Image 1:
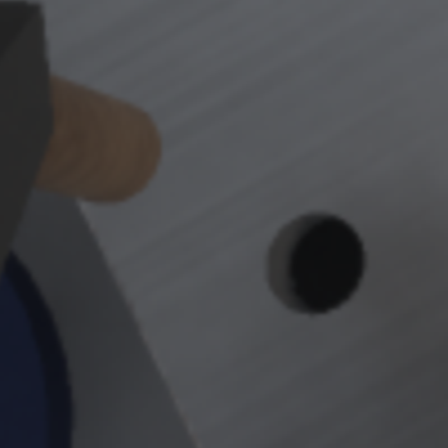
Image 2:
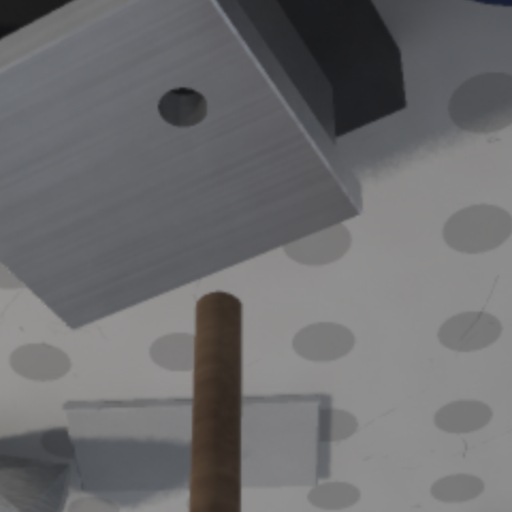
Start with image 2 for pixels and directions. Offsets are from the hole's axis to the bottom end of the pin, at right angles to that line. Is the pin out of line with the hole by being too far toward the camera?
No
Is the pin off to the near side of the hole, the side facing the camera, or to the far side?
far
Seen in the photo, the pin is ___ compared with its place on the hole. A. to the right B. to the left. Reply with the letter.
A
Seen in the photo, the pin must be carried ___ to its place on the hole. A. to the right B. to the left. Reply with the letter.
B
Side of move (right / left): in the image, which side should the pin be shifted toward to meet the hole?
Left
